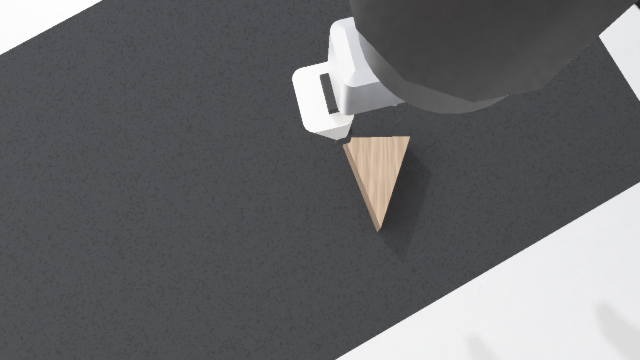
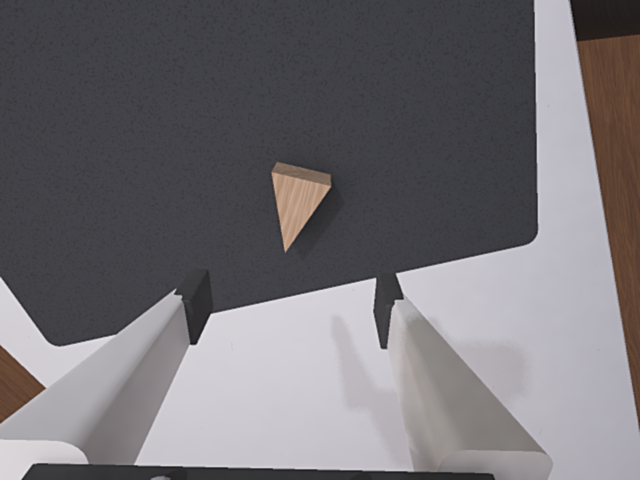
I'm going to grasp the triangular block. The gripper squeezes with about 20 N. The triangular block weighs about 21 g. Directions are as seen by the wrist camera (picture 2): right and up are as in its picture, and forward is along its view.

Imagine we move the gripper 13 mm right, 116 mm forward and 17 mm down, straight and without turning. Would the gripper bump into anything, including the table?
No.

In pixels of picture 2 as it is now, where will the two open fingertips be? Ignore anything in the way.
(279, 291) and (368, 293)

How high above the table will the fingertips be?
52 mm
